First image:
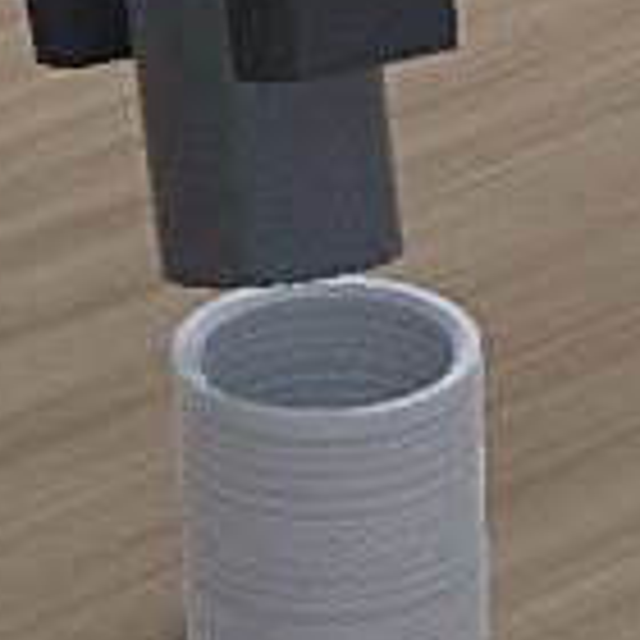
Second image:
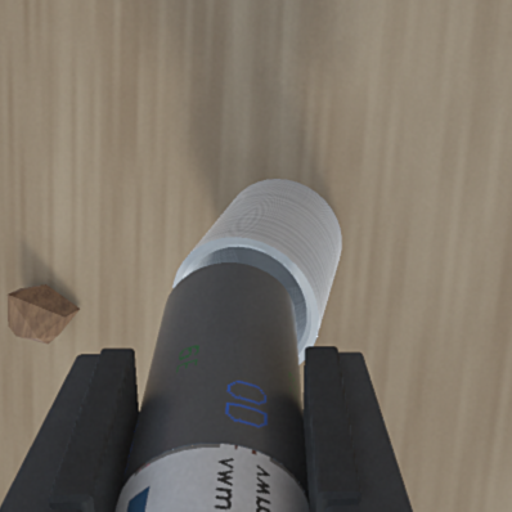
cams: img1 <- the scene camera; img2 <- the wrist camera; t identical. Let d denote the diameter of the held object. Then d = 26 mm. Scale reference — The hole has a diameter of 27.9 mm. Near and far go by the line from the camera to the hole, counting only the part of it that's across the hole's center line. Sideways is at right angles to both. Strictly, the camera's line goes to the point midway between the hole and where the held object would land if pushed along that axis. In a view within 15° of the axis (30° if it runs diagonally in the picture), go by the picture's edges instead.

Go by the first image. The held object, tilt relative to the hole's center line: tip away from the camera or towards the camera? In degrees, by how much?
towards, 16.1 degrees
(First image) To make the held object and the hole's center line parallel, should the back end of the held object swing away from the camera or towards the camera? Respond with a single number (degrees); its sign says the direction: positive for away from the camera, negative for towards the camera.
-16.1
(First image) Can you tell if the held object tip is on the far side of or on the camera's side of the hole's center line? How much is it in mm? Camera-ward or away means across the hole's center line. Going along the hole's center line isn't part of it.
camera's side, 3 mm
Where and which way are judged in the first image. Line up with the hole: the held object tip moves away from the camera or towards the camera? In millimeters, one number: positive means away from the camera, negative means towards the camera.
3
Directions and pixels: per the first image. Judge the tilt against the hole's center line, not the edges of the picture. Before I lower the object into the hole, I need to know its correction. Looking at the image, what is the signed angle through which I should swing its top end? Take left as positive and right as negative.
-4.3°
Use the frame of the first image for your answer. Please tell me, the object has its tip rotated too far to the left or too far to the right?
Too far to the right.
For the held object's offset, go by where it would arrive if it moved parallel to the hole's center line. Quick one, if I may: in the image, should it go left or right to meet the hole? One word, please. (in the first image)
right
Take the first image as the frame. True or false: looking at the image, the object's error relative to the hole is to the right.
False
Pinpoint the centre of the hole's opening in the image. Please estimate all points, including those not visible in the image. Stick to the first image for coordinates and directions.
[326, 345]
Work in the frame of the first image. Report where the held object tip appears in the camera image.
[283, 266]
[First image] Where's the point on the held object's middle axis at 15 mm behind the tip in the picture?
[266, 127]
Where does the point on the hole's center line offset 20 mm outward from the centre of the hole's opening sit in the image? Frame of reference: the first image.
[319, 177]
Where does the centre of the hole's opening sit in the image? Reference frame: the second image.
[243, 309]
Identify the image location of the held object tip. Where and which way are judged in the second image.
[229, 318]
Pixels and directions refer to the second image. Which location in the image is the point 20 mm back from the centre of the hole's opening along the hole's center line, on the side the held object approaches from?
[211, 370]
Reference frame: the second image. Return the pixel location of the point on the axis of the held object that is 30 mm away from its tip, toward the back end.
[218, 459]
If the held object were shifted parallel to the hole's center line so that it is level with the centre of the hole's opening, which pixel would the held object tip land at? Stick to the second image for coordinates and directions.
[246, 288]
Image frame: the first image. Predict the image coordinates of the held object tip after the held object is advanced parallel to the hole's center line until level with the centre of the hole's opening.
[287, 358]
